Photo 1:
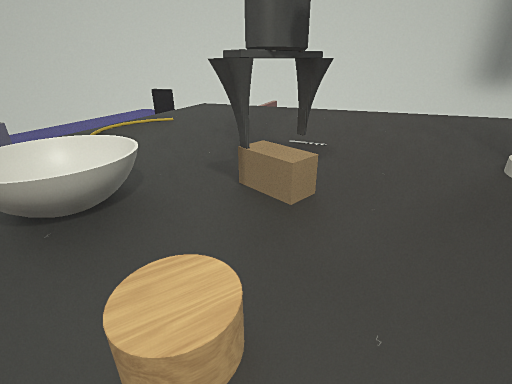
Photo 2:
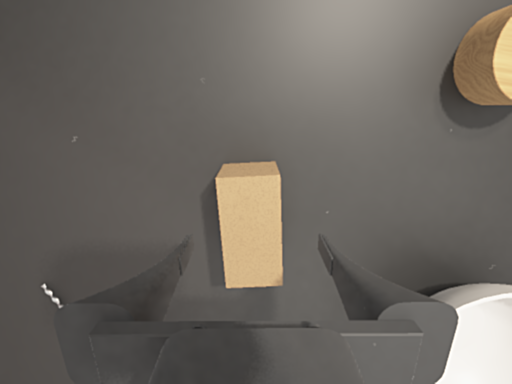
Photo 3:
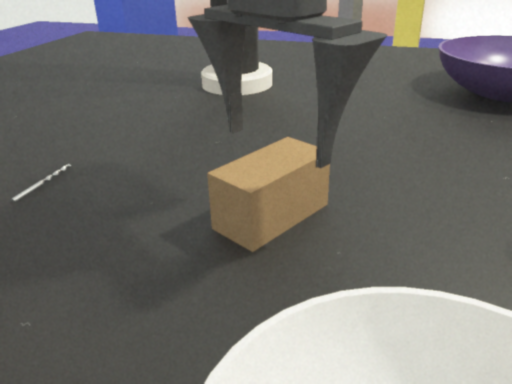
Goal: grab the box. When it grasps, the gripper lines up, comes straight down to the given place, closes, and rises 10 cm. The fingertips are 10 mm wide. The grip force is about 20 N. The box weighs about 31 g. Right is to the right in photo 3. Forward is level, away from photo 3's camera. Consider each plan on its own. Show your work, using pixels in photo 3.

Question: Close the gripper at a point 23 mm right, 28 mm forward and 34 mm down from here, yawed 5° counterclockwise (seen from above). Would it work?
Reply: Open fingertips: (267, 159) and (350, 188)
Their height above the table: 19 mm
Way in: clear.
The fingers overlap it by 23 mm from their tips.
Width at the pads: 38 mm
Once gripped, the pads press on it head-on.
Weight: about 31 g
Center of mass: (271, 189), 37 mm horizontally from the middle of where it's gripped
The pads can hold that.
Answer: Yes

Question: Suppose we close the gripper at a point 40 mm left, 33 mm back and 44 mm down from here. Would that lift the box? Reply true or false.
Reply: Open fingertips: (179, 213) and (253, 261)
Their height above the table: 9 mm
Way in: clear.
Between the pads: nothing. They close 7 mm to the side of it.
Answer: false

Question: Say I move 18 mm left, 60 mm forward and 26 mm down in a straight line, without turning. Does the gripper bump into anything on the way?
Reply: Path of the gripper's tip: (276, 147) to (250, 147)
Height above the table: 53 mm to 26 mm
After 28 mm, a finger hits the box at (309, 160).
Answer: Yes.
